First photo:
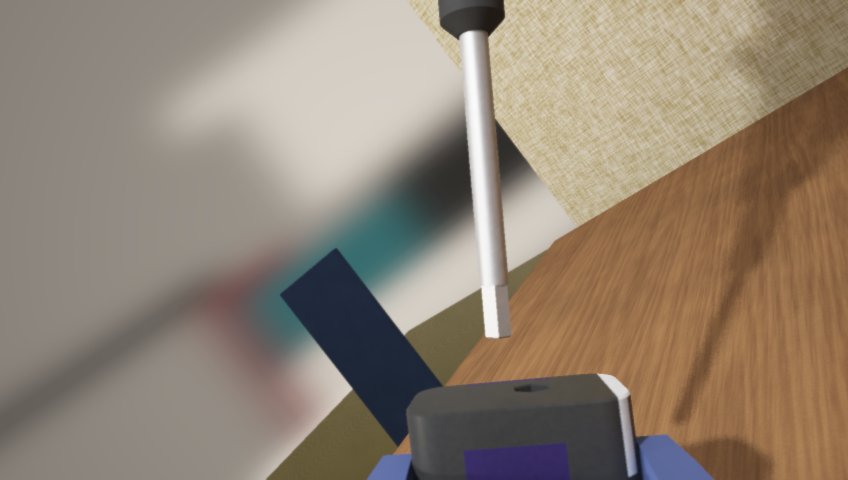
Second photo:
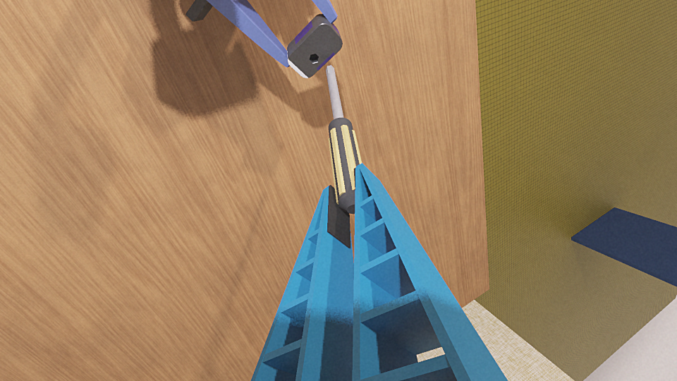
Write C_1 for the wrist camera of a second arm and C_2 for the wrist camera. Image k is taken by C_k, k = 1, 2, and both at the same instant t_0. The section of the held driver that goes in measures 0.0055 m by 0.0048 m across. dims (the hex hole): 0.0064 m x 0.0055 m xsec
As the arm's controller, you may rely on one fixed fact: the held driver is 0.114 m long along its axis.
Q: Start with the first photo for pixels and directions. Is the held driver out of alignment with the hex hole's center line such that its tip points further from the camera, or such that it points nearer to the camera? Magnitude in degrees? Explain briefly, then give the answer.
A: If it were straight, the held driver would be seen about 83° from end-on
It's seen about 81° from end-on
Its tail end leans 83 - 81 = 2° nearer to the camera, so its tip points further from the camera
=> 2° further

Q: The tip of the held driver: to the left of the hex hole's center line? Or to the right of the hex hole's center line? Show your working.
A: Tip at (498, 336), hex hole at (531, 387)
Gap along the axis ≈ 8.2 mm
Pushed straight in, it lands at (503, 379)
Its miss has a component of 26.4 px to the left
Scale that way ≈ 5.55 px/mm
Offset = 26.4 / 5.55 = 4.8 mm
=> left

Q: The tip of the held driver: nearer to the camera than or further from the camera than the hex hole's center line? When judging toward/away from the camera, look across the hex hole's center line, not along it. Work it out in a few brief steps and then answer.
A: The first photo: tip at (498, 336), hex hole at (531, 387)
The second photo: tip at (329, 68), hex hole at (314, 58)
Let g be the gap along the axis, d the offset away from the first photo's camera, and s the offset to the right in the first photo
s ≈ -4.8 mm
In the first photo it looks 9.8 mm out along the axis: 0.98 g + 0.21 d = 9.8
In the second photo it looks 7.9 mm out along the axis: 0.44 g + 0.76 d + 0.48 s = 7.9
Solving: g = 8.1 mm, d = 8.7 mm
=> further

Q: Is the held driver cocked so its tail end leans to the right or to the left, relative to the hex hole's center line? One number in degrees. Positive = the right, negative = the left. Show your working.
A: Tip at (498, 336)
50 mm back along its center line: (477, 76)
If it were straight, that would be at (467, 80)
The difference has a component of 9.6 px to the right
At about 5.21 px/mm, that's 9.6 / 5.21 = 1.8 mm
Its tail end leans asin(1.8 / 50) = 2° that way, so its tip points to the left
=> 2
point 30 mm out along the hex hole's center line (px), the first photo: (510, 216)
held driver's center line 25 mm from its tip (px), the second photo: (333, 89)
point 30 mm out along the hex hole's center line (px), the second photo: (319, 82)
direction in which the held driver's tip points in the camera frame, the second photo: [-0.11, -0.76, 0.64]
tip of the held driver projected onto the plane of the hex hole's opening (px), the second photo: (328, 62)

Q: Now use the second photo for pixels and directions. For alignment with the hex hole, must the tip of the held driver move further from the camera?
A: no

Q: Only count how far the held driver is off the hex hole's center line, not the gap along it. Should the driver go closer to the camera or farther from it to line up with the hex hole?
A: Closer
